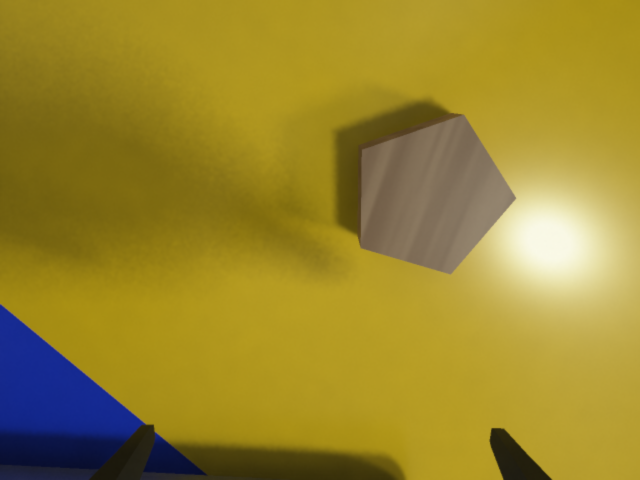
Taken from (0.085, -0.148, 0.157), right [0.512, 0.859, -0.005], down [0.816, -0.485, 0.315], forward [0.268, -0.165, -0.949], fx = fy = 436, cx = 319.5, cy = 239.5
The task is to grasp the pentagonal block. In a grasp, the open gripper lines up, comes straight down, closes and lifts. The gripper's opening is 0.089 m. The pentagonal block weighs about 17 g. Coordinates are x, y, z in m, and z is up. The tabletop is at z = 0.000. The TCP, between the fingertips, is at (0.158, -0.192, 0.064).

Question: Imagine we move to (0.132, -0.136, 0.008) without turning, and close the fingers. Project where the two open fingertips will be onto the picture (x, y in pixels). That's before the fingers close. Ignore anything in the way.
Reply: (293, 198) and (548, 201)

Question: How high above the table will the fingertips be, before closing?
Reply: 0.008 m

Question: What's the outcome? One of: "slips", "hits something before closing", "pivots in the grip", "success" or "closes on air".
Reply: success

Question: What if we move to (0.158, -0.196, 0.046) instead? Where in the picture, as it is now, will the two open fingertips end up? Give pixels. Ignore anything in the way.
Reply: (163, 392) and (454, 395)

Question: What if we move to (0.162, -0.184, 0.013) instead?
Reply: (226, 330) and (464, 332)

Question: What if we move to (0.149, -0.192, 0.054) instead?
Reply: (146, 382) and (464, 385)
